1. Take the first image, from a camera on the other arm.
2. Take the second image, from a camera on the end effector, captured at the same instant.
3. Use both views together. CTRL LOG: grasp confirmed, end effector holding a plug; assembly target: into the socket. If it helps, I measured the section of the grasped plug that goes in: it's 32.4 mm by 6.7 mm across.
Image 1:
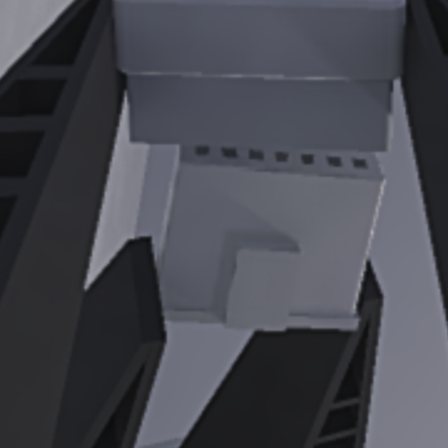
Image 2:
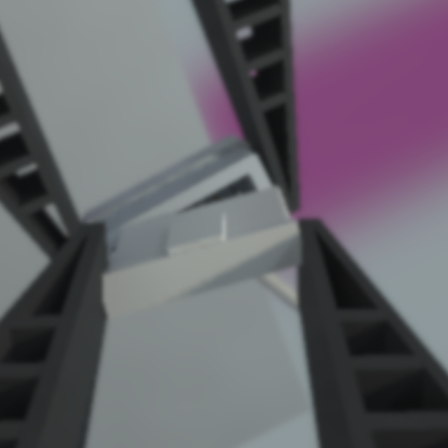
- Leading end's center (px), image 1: (282, 157)
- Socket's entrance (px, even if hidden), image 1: (262, 119)
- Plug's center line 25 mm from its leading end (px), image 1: (253, 296)
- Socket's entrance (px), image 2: (187, 225)
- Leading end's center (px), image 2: (204, 222)
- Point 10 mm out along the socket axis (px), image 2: (195, 237)
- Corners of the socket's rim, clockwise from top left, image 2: (108, 250), (249, 172), (264, 202), (124, 281)
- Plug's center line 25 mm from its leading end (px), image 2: (202, 266)
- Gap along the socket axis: 5.9 mm
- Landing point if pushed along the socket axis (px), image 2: (200, 215)
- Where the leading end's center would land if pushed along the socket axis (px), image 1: (282, 122)

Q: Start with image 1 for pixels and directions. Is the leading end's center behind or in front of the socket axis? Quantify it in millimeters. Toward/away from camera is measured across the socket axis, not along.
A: In front, 0.8 mm

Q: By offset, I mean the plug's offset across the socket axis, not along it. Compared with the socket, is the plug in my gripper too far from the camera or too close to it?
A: It's too close to the camera.

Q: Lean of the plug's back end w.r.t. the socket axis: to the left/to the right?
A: Left

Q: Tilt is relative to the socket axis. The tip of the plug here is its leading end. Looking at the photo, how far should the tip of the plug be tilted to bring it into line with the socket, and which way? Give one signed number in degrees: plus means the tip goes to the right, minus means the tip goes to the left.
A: -11°

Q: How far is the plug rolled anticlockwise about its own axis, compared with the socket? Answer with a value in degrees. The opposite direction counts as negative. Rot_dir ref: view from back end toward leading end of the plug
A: -11

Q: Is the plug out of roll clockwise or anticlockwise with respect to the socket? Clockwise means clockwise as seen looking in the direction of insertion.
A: Clockwise

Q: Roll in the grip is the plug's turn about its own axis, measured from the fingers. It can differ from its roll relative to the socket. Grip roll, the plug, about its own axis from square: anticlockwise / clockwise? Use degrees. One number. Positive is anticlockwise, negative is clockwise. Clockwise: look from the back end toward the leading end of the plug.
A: 15

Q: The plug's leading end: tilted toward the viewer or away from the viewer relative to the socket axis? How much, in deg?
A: Away, 1°
